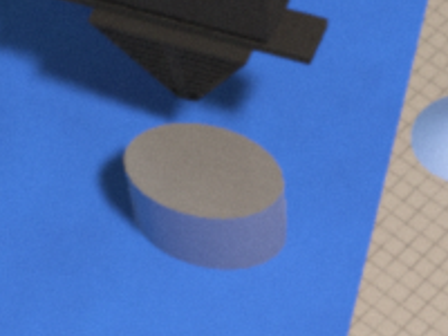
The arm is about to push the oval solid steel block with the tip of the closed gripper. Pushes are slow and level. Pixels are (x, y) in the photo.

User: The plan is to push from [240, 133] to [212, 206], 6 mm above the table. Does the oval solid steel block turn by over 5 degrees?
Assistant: No
